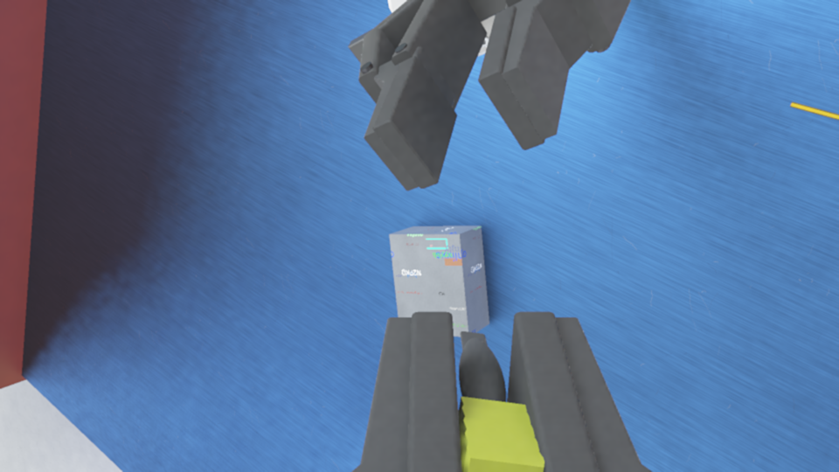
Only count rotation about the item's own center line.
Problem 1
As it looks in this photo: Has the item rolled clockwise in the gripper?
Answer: Yes
